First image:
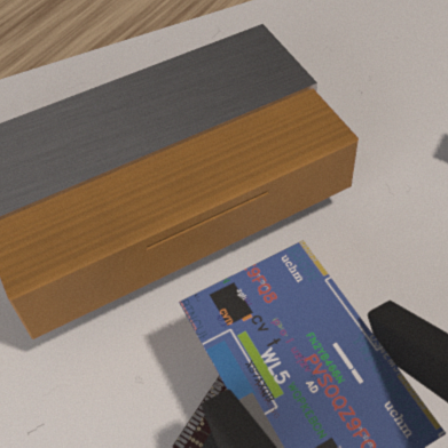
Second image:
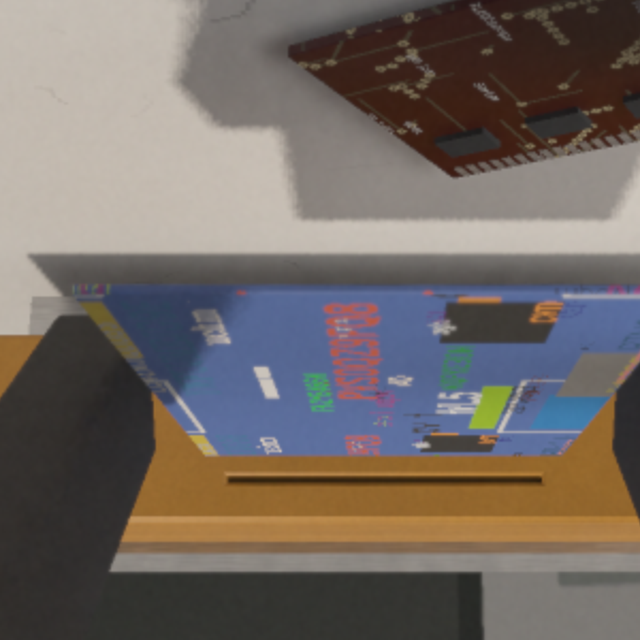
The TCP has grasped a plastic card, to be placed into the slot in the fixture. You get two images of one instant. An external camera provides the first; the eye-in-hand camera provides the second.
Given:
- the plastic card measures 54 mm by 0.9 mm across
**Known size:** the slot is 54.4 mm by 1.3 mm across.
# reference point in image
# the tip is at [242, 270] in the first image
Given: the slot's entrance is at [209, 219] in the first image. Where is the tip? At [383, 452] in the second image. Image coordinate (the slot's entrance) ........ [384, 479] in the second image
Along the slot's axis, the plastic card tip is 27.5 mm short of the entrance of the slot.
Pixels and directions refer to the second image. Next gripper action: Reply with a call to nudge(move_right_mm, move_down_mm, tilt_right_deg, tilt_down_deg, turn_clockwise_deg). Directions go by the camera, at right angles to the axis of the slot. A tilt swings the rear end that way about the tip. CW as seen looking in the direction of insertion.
nudge(0.1, 0.1, 0, 0, 0)
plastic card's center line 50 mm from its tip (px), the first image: [314, 380]
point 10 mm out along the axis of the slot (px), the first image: [221, 237]
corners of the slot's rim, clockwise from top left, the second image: [232, 475], [535, 475], [535, 483], [232, 483]
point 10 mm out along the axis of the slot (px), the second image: [384, 470]
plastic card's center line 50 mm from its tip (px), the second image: [383, 380]
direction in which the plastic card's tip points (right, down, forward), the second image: [0.00, 0.35, 0.94]
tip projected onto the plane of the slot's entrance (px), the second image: [383, 478]
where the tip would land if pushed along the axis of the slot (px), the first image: [209, 219]
